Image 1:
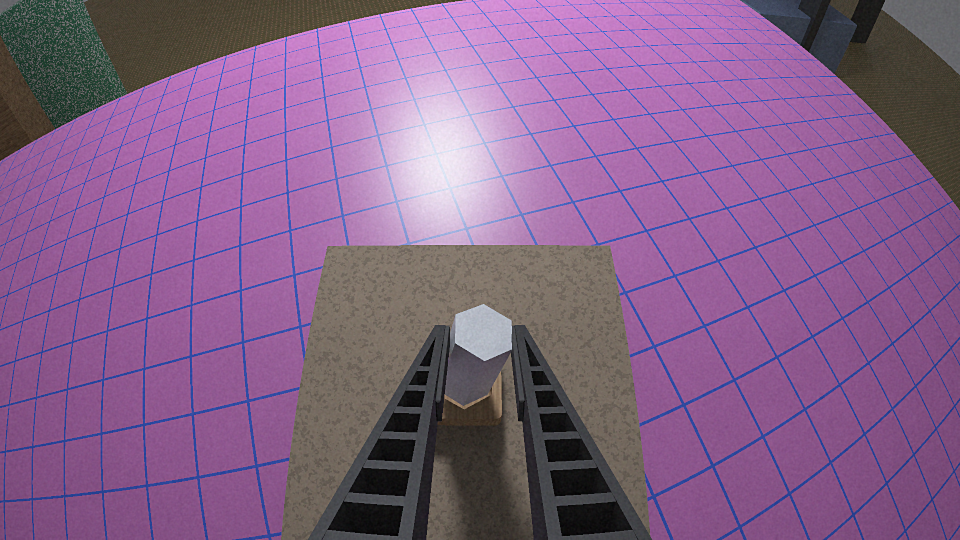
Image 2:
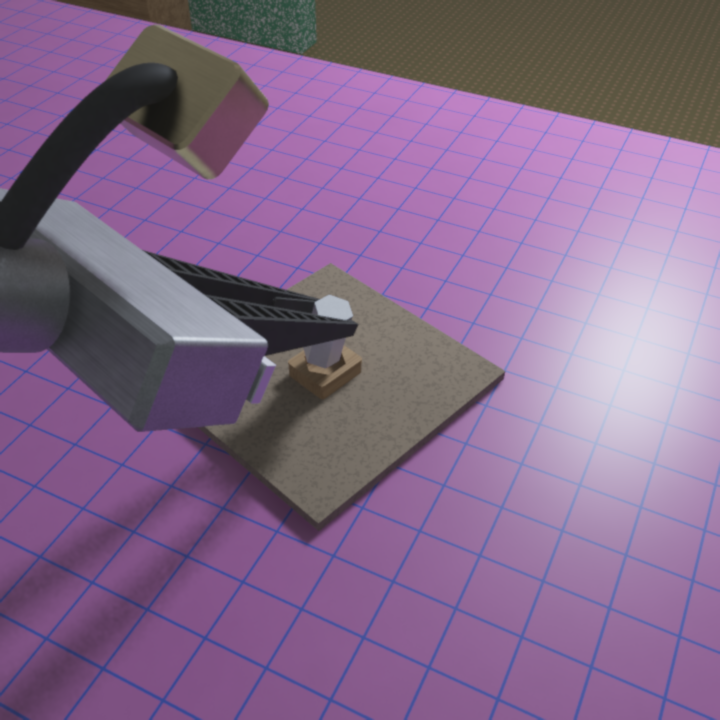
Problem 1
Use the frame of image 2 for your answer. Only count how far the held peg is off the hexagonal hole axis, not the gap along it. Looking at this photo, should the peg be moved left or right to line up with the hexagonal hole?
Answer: It should be moved right.
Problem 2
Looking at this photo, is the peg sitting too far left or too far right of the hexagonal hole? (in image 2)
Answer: It's sitting too far left.
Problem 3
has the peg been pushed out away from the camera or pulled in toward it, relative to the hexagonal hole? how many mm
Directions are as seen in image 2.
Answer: pulled in toward the camera, 2 mm
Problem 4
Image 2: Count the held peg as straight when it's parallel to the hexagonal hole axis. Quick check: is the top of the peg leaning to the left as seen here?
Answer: No.
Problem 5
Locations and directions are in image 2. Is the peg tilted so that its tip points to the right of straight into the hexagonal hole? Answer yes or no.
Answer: no
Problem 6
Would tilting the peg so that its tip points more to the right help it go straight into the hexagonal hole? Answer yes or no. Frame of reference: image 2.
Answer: yes
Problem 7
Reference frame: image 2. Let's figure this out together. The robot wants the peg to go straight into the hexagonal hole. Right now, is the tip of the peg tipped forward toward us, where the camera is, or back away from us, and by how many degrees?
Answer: Back away from us, 5.3 degrees.
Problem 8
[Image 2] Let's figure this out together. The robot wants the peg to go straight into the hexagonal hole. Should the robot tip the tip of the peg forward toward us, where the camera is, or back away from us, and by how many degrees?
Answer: Forward toward us, 5.3 degrees.
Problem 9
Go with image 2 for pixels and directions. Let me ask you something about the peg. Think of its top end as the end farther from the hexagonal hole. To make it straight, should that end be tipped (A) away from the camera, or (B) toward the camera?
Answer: A
